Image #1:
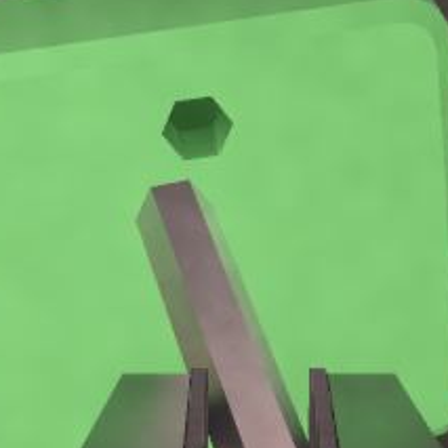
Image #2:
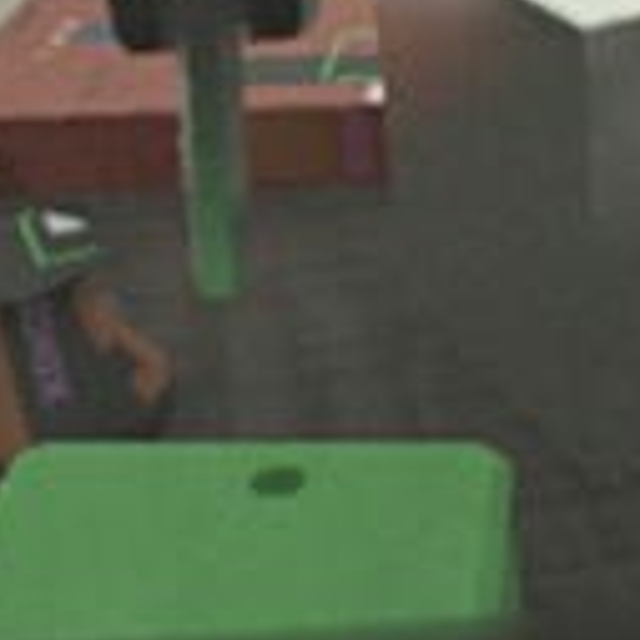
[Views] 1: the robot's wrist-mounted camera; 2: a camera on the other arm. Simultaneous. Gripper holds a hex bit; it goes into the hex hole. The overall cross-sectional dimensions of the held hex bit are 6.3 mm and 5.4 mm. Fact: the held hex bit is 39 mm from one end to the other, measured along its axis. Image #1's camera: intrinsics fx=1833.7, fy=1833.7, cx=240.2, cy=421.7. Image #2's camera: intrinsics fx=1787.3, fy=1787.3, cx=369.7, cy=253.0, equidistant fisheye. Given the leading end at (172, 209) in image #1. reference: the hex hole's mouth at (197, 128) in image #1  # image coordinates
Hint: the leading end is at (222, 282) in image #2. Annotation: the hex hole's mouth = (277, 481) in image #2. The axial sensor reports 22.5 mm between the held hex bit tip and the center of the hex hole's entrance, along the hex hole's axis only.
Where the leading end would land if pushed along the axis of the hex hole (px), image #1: (157, 111)
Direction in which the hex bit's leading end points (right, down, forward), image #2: [0.00, 0.80, 0.60]
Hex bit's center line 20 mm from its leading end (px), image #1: (226, 354)
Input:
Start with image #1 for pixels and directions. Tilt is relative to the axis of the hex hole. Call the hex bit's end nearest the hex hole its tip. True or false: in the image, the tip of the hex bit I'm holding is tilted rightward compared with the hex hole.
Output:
False
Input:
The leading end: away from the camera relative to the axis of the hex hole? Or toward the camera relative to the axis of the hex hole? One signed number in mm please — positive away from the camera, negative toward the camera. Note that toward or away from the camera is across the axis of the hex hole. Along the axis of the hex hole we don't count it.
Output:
-2.3
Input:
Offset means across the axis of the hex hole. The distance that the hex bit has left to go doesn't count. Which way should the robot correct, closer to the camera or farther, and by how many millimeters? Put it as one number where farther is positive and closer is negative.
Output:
+2.3 mm
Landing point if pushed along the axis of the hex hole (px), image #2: (249, 470)
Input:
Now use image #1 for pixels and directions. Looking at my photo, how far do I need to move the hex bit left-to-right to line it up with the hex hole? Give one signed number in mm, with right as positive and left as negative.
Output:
+3.3 mm
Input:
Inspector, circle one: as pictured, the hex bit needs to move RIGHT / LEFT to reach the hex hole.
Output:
Right
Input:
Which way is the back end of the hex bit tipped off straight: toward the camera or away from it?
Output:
The back end is tipped away from the camera.
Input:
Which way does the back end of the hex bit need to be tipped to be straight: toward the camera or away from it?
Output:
The back end needs to be tipped toward the camera.
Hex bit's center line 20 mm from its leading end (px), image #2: (212, 112)
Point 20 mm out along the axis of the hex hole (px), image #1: (215, 215)
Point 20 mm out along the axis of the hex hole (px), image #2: (254, 314)
